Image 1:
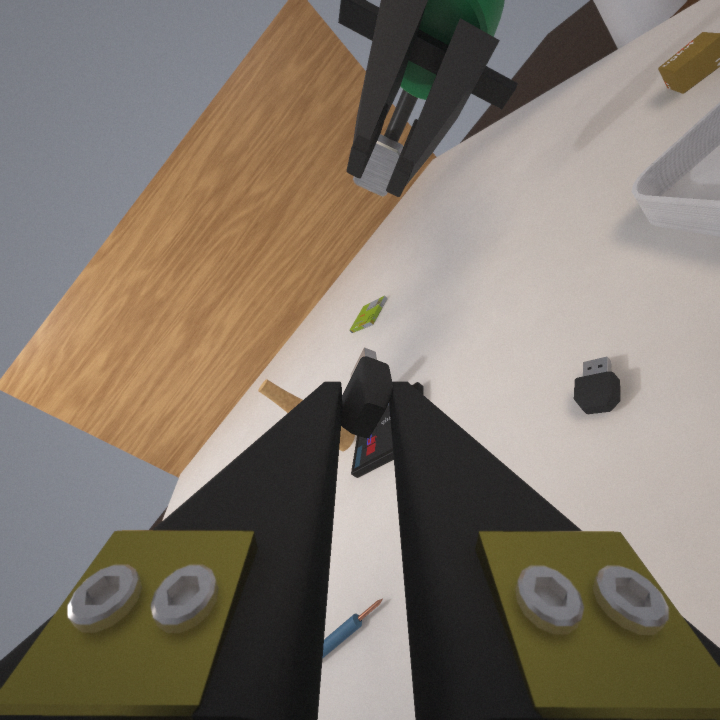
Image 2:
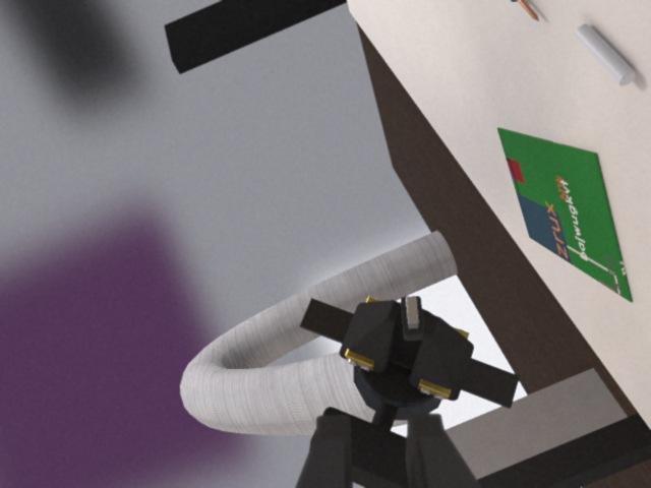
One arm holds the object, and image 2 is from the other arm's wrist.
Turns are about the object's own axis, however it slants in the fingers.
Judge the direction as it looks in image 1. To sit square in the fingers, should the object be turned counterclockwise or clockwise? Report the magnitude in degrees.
24 degrees counterclockwise

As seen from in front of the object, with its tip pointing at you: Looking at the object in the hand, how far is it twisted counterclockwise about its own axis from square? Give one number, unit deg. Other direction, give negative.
24

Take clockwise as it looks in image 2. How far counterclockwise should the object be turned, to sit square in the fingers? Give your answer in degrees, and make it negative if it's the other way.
-24

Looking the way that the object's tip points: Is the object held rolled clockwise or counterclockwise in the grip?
Clockwise
